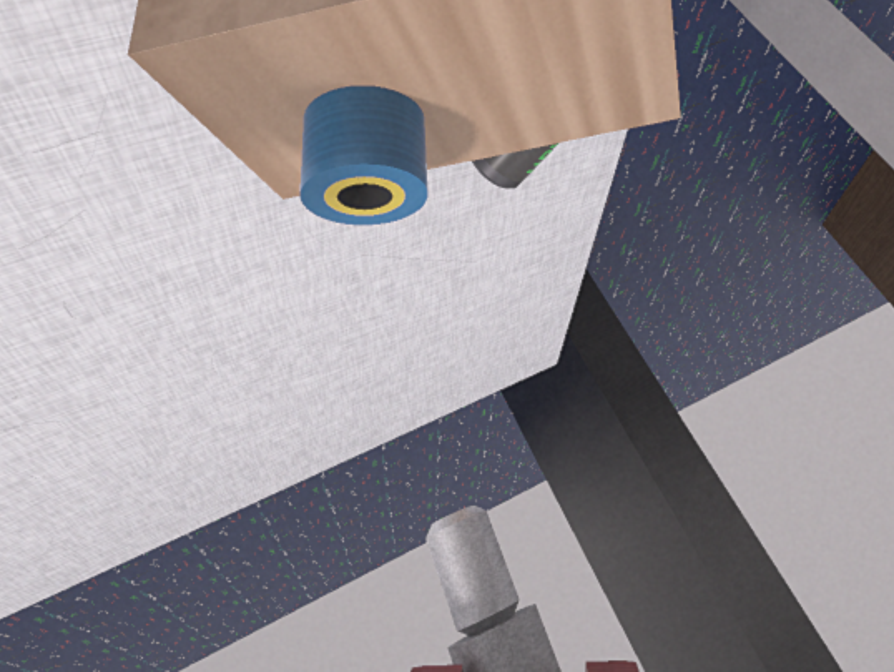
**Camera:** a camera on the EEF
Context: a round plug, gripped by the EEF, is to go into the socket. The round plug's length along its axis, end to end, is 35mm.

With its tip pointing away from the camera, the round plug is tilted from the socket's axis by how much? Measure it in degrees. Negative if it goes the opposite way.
-2
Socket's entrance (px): (365, 196)
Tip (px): (453, 515)
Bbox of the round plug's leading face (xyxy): [431, 505, 473, 524]
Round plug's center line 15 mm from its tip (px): (495, 633)
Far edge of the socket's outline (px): (366, 209)
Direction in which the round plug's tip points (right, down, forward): [-0.40, -0.83, 0.39]
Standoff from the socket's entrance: 49.4 mm
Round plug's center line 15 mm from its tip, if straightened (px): (459, 645)
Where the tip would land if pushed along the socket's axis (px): (436, 193)
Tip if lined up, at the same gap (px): (364, 524)
